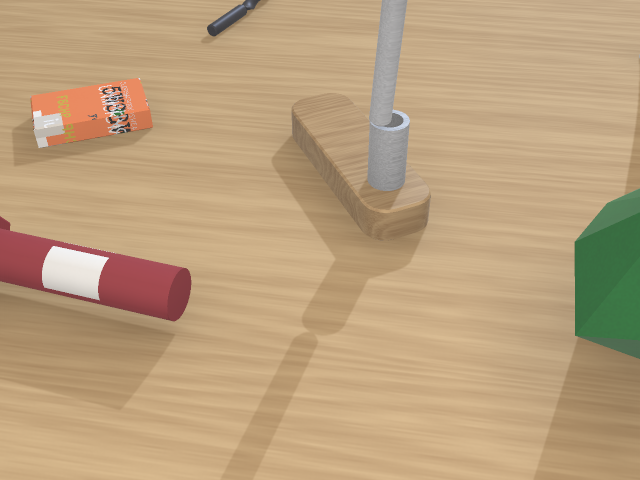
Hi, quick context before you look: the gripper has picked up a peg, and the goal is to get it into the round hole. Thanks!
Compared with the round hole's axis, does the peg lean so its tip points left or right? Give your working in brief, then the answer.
Tip at (379, 122)
30 mm back along its center line: (390, 37)
If it were straight, that would be at (384, 35)
The difference has a component of 6.2 px right
At about 3.42 px/mm, that's 6.2 / 3.42 = 1.8 mm
Its back end leans asin(1.8 / 30) = 3° that way, so its tip points left
Answer: Left
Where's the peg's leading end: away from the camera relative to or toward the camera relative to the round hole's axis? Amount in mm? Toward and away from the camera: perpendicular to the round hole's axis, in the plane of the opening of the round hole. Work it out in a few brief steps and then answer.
Tip at (379, 122), round hole at (389, 119)
Gap along the axis ≈ 2.0 mm
Pushed straight in, it lands at (379, 127)
Its miss has a component of 8.1 px toward the camera
Scale that way ≈ 1.68 px/mm
Offset = 8.1 / 1.68 = 4.8 mm
Answer: 4.8 mm toward
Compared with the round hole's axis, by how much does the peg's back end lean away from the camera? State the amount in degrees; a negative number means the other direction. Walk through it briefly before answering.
If it were straight, the peg would be seen about 58° from end-on
It's seen about 56° from end-on
Its back end leans 58 - 56 = 2° toward the camera, so its tip points away from the camera
Answer: -2
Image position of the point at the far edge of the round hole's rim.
(390, 112)
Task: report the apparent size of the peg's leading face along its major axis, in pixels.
14
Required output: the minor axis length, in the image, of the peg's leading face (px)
8
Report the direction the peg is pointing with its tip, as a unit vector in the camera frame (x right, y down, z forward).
[-0.05, 0.73, 0.68]
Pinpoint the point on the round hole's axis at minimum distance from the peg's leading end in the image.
(390, 114)
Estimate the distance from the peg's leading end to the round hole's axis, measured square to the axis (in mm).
5.8
